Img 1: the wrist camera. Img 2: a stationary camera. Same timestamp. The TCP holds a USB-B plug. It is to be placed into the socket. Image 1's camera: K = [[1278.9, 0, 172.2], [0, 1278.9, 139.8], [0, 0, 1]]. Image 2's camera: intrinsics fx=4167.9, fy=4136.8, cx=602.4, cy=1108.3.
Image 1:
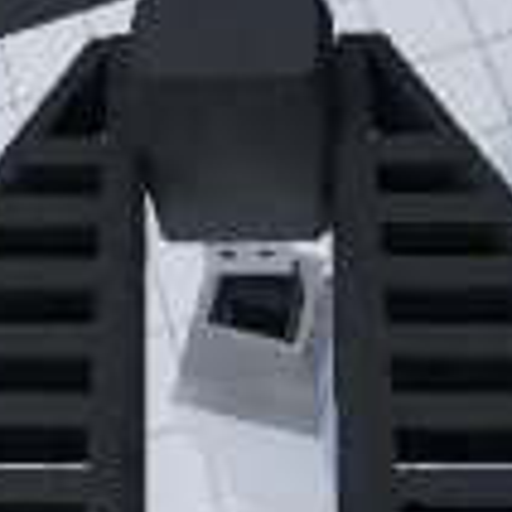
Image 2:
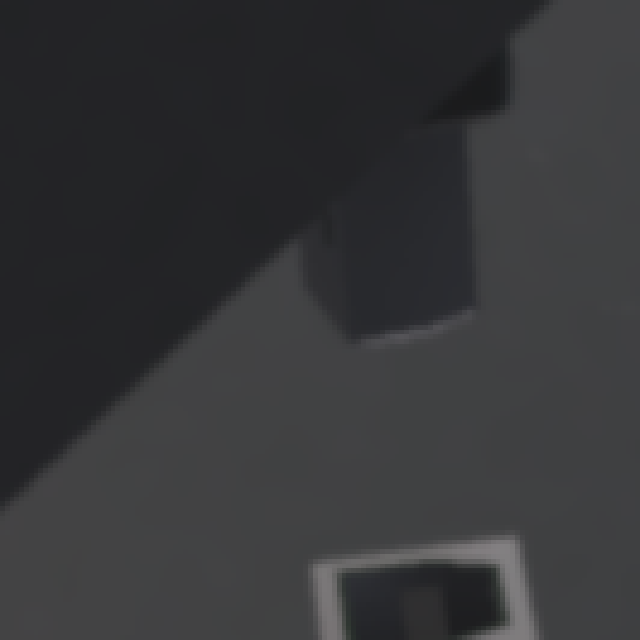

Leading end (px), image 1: (249, 238)
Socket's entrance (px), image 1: (260, 293)
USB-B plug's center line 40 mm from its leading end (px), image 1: (227, 31)
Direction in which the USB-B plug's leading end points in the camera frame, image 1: [0.09, 0.42, 0.90]
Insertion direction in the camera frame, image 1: [0.07, 0.38, 0.92]
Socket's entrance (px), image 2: (423, 605)
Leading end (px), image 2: (394, 306)
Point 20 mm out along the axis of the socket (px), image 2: (381, 270)
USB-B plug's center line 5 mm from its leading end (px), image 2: (386, 216)
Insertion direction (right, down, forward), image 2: [0.08, 0.79, 0.61]
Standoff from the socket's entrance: 17.3 mm
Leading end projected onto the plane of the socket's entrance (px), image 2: (429, 594)
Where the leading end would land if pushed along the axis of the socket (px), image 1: (251, 287)
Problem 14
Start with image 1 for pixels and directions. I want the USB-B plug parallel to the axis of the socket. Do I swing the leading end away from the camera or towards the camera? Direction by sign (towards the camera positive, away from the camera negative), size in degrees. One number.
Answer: -3
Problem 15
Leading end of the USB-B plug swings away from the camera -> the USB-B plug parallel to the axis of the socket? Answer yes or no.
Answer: Yes
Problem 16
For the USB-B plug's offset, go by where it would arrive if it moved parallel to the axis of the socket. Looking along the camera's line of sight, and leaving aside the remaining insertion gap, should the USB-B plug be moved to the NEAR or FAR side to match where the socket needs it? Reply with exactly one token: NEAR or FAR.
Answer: NEAR
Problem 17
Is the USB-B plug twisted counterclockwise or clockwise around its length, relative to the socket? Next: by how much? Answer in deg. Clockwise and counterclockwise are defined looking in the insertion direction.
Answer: Counterclockwise, 14°
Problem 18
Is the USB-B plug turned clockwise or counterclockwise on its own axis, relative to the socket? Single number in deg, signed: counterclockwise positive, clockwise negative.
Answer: 14
